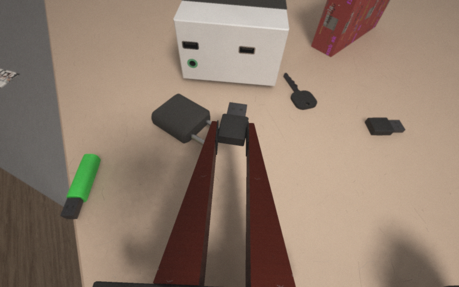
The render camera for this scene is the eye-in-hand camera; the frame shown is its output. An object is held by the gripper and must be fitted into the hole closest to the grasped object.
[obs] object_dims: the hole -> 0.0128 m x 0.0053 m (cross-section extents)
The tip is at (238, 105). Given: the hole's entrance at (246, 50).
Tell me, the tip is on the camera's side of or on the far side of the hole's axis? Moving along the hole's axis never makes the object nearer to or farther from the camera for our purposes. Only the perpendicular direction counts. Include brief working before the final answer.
Tip at (238, 105), hole at (246, 50)
Gap along the axis ≈ 73.4 mm
Pushed straight in, it lands at (243, 44)
Its miss has a component of 5.2 px towards the camera
Scale that way ≈ 1.07 px/mm
Offset = 5.2 / 1.07 = 4.9 mm
Answer: camera's side
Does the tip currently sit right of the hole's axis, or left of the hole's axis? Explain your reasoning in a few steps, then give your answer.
Tip at (238, 105), hole at (246, 50)
Gap along the axis ≈ 73.4 mm
Pushed straight in, it lands at (243, 44)
Its miss has a component of 3.9 px left
Scale that way ≈ 1.15 px/mm
Offset = 3.9 / 1.15 = 3.4 mm
Answer: left
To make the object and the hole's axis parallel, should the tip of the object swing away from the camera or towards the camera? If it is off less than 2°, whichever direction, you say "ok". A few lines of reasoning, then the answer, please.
Tip at (238, 105)
30 mm back along its center line: (230, 140)
If it were straight, that would be at (235, 141)
The difference has a component of 0.0 px away from the camera
At about 1.0 px/mm, that's 0.0 / 1.0 = 0.0 mm
Its back end leans asin(0.0 / 30) = 0° that way
Answer: ok
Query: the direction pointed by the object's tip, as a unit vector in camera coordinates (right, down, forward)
[0.16, -0.80, 0.58]
